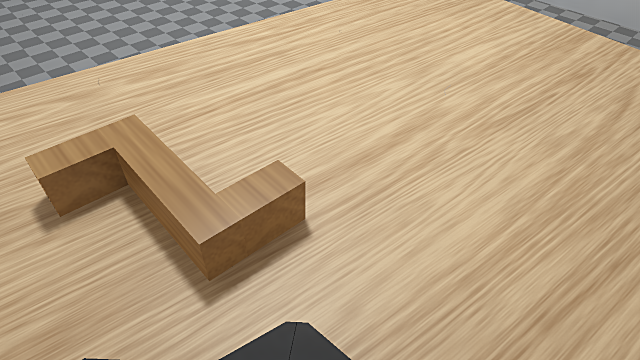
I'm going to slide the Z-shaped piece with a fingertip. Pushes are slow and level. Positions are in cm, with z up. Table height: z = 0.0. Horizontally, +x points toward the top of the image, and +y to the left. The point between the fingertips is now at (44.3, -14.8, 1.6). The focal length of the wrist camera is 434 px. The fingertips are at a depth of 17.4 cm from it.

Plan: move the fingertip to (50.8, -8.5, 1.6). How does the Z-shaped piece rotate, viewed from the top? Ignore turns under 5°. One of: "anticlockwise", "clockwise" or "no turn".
no turn
